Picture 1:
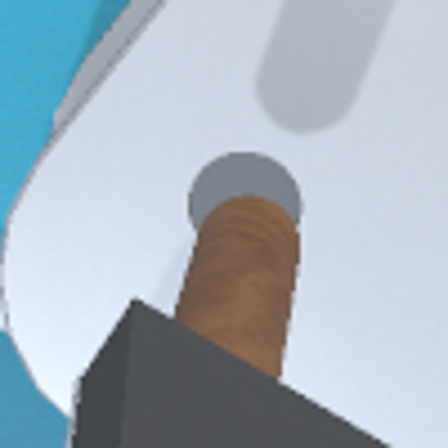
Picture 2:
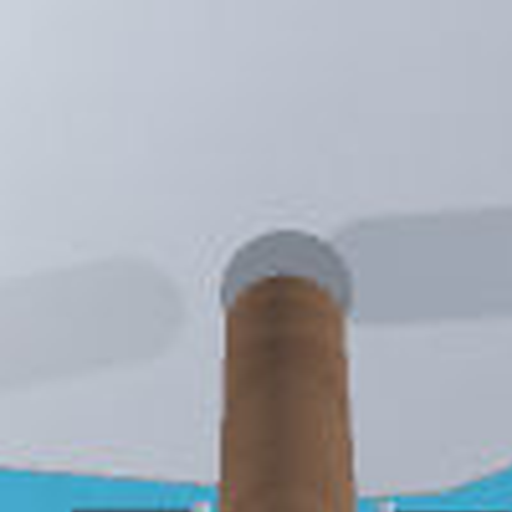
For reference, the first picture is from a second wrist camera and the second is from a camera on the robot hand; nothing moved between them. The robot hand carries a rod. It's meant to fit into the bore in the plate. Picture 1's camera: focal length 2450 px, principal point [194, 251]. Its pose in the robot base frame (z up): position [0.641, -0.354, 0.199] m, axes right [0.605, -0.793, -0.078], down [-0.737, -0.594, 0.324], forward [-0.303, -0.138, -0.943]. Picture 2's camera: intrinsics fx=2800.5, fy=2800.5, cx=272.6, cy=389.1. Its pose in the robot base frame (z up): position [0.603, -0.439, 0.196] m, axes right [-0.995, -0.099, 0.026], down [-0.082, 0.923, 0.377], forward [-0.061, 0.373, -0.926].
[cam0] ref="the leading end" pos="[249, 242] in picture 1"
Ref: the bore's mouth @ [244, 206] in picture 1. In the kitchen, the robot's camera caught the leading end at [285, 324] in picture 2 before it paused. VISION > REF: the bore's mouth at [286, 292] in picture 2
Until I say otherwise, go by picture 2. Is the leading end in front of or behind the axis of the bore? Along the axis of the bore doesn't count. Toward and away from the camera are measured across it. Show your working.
Picture 2: leading end at [285, 324], bore at [286, 292]
Picture 1: leading end at [249, 242], bore at [244, 206]
Let g be the gap along the axis, d the offset away from picture 2's camera, and s the offset to the right in picture 2
s ≈ -0.2 mm
In picture 2 it looks 1.9 mm out along the axis: 0.35 g + 0.94 d = 1.9
In picture 1 it looks 2.4 mm out along the axis: 0.31 g - 0.28 d + 0.91 s = 2.4
Solving: g = 7.6 mm, d = -0.8 mm
=> In front
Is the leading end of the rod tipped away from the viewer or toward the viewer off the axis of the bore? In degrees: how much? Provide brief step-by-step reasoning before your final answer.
If it were straight, the rod would be seen about 21° from end-on
It's seen about 22° from end-on
Its rear end leans 22 - 21 = 1° away from the viewer, so its leading end points toward the viewer
=> Toward, 1°
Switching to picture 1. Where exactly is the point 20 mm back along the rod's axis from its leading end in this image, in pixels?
[228, 334]
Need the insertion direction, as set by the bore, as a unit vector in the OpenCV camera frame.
[0.08, -0.32, 0.94]
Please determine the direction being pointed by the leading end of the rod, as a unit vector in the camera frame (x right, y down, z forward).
[0.09, -0.29, 0.95]
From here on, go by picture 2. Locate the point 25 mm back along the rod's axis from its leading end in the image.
[287, 507]
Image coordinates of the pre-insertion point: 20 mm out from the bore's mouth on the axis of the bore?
[297, 414]
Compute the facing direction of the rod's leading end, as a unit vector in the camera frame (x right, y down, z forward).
[0.00, -0.40, 0.92]
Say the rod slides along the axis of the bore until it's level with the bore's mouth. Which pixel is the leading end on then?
[281, 281]
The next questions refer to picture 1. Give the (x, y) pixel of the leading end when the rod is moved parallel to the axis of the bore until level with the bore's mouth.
[255, 208]
